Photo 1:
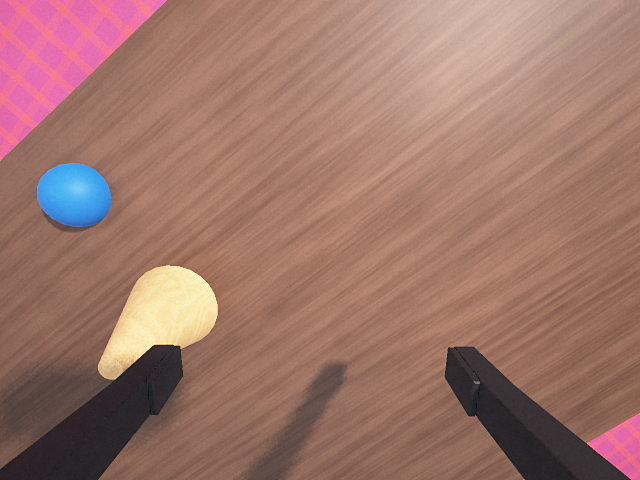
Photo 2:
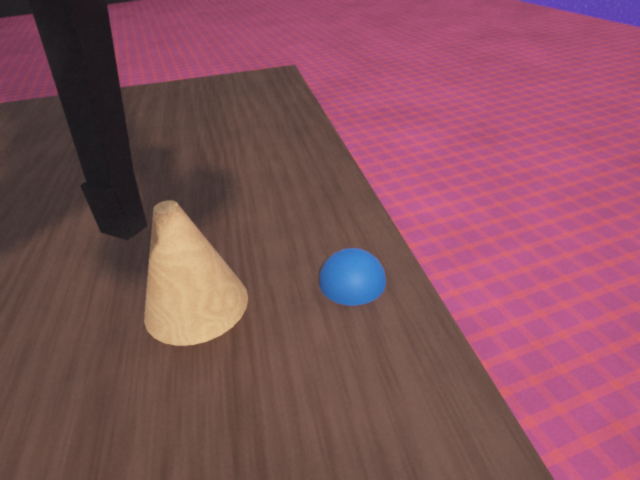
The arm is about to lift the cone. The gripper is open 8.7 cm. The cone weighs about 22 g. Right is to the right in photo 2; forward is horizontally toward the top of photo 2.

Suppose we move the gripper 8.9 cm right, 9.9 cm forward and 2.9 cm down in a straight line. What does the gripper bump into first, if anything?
Nothing
